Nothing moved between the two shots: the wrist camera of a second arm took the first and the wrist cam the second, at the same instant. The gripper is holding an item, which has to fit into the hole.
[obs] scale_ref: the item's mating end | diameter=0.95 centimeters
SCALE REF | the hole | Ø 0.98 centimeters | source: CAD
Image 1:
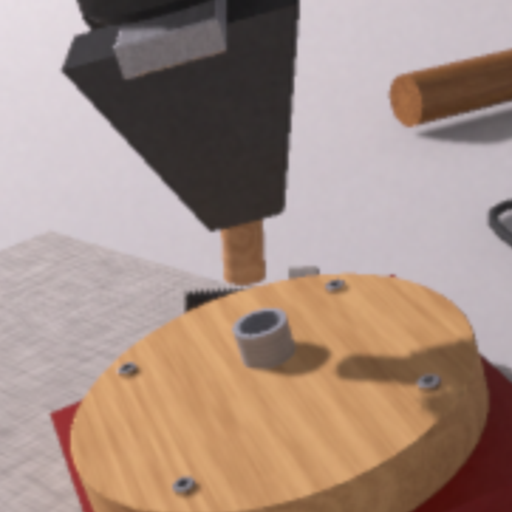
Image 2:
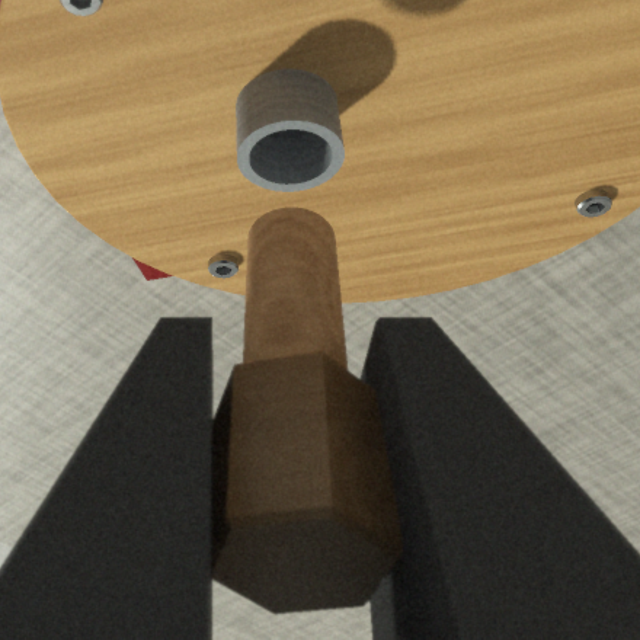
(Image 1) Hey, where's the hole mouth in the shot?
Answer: (259, 322)
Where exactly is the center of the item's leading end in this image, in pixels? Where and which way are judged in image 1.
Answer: (244, 276)
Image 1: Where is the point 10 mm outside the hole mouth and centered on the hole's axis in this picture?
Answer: (247, 285)
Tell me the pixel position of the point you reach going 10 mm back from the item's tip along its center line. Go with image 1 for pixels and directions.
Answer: (242, 235)
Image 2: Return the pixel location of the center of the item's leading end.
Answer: (291, 241)
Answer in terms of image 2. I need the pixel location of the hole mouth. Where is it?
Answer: (290, 157)
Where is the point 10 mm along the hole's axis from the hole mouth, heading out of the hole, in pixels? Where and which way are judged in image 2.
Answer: (296, 226)
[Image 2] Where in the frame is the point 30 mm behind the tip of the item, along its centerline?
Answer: (298, 504)
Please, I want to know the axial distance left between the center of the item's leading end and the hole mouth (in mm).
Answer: 11.8 mm
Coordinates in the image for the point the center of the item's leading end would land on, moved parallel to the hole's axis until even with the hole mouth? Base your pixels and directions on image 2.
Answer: (285, 158)
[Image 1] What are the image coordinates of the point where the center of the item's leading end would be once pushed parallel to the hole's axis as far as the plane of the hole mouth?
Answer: (258, 321)
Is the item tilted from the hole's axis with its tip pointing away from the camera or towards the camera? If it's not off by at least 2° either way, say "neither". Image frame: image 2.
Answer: away
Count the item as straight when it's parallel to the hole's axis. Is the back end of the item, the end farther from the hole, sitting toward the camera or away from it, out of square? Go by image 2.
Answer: Toward the camera
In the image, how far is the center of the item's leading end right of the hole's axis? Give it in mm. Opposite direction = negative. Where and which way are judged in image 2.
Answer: -0.7
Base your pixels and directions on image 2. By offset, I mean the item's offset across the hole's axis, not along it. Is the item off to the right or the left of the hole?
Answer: It's off to the left.
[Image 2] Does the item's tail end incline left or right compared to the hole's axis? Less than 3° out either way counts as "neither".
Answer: neither
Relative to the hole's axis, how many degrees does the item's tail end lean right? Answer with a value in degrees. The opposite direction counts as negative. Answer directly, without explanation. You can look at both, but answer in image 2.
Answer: -2
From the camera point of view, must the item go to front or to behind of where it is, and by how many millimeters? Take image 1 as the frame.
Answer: To front, 0.7 mm
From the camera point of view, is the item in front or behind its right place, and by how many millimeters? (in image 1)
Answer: Behind, 0.7 mm
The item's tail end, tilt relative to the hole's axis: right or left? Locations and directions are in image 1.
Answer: right
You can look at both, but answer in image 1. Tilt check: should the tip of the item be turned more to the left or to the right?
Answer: right
